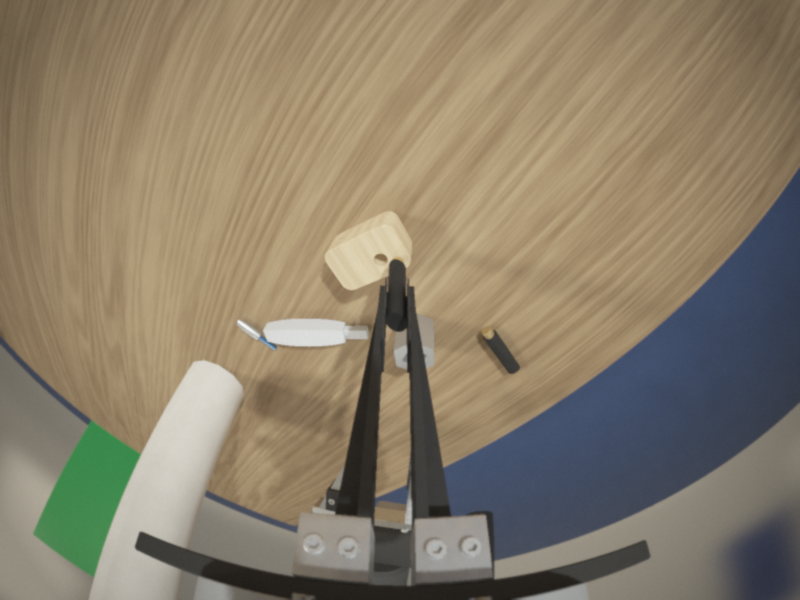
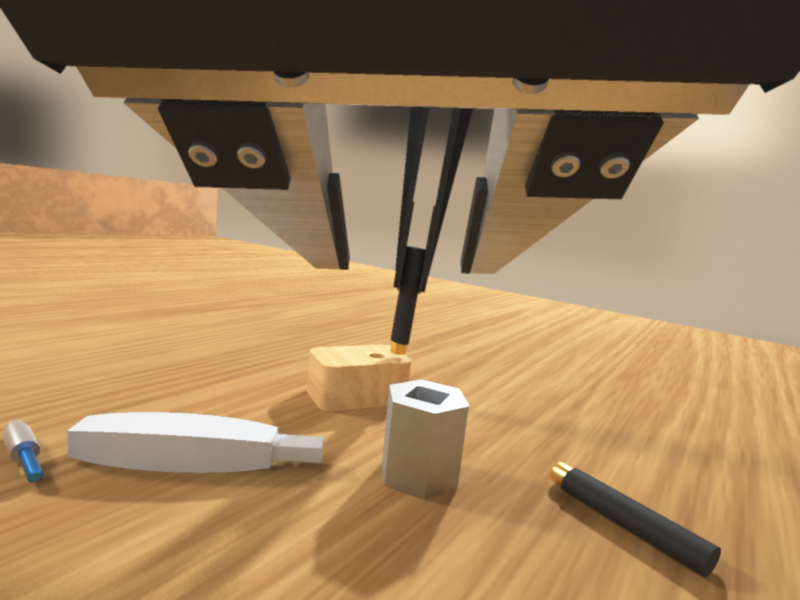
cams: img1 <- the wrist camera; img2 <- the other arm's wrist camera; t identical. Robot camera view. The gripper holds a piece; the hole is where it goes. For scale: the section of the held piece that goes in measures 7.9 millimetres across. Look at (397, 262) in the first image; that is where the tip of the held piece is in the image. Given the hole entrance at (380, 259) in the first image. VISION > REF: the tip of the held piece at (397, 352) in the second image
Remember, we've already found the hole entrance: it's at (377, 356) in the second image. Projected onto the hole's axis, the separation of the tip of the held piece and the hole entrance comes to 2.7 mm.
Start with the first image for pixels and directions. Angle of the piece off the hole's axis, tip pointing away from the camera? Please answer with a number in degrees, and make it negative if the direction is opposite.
1

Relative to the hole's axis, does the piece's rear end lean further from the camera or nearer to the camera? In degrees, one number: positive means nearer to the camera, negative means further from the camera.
1

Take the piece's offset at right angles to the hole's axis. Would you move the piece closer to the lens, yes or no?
No

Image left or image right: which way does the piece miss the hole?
Image right

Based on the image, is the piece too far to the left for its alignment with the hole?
No

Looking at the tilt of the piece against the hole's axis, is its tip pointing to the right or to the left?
Left

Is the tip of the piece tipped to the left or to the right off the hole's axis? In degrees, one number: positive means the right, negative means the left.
-4
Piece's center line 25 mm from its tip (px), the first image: (397, 287)
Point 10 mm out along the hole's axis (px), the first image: (378, 268)
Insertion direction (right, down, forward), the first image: [0.08, -0.59, 0.80]
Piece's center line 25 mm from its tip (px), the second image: (406, 303)
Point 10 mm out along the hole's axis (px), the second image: (379, 336)
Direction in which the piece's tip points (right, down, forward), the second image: [-0.17, 0.97, 0.18]
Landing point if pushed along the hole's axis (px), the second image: (397, 357)
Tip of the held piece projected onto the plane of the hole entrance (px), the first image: (398, 260)

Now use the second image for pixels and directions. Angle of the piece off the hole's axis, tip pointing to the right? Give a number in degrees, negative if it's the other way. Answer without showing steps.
-4

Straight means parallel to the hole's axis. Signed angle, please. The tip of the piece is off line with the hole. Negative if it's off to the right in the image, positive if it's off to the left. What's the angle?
4°

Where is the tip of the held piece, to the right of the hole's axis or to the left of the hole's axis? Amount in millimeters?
9.9 mm right
